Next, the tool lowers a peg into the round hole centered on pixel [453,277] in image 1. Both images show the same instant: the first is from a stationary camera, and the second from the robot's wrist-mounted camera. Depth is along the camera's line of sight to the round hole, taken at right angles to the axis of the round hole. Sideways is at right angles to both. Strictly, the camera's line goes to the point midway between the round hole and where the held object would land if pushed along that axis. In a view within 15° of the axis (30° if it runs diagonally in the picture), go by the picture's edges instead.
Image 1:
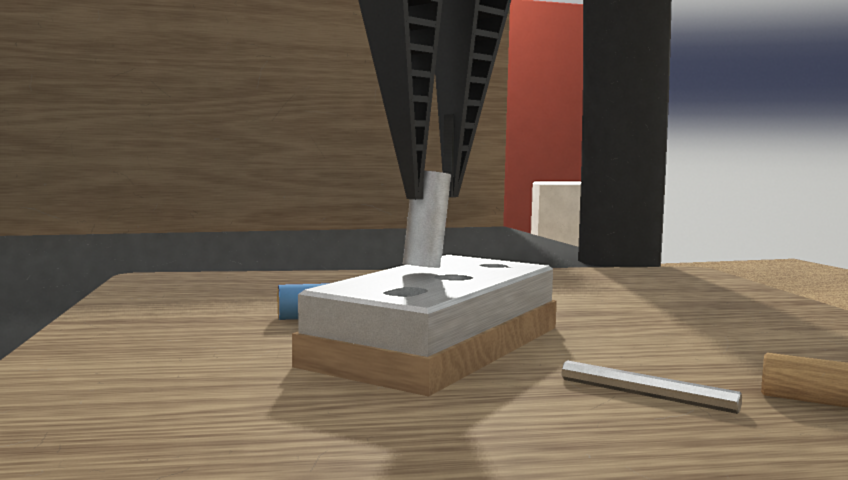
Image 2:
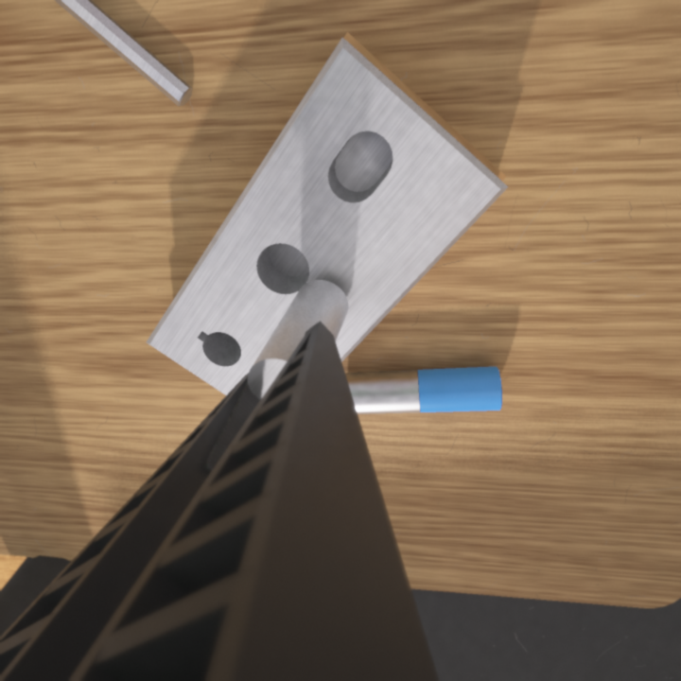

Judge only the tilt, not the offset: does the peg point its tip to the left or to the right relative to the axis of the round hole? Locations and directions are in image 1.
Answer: left
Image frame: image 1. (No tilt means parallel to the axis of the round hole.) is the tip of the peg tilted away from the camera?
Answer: no
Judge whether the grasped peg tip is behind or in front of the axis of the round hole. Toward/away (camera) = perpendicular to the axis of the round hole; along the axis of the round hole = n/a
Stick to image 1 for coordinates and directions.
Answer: behind
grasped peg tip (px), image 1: [421, 266]
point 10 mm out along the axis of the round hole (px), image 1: [454, 255]
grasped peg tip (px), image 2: [322, 303]
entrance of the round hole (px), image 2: [282, 269]
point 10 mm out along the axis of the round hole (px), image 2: [275, 280]
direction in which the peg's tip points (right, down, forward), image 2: [0.22, -0.54, 0.81]
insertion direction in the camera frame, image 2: [0.12, -0.47, 0.88]
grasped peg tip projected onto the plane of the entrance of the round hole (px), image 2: [324, 299]
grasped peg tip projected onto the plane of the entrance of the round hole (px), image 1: [421, 273]
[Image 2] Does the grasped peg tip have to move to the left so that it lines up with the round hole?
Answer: yes
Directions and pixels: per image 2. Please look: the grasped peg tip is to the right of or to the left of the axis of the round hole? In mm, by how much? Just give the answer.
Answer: right, 17 mm
